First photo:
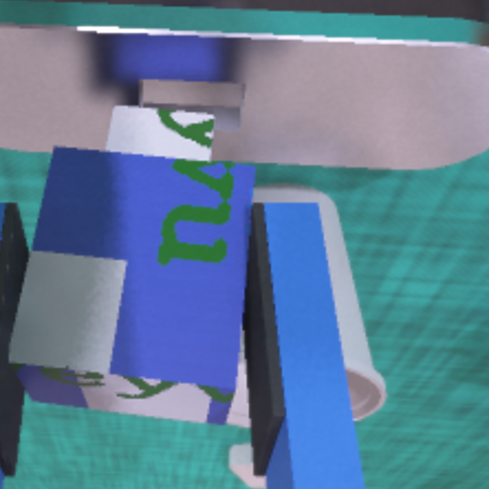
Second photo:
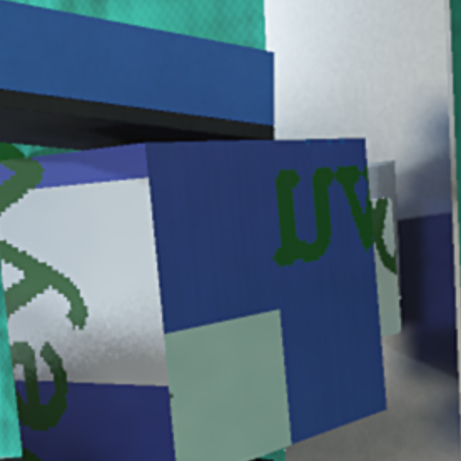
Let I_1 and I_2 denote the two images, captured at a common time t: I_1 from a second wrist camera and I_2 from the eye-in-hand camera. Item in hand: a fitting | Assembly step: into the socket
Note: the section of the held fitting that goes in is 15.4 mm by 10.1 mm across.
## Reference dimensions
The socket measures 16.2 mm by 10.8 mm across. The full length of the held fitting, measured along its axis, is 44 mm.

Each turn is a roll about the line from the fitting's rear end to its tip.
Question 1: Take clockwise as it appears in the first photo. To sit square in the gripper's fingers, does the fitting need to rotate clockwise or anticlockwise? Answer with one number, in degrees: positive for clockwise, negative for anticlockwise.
1
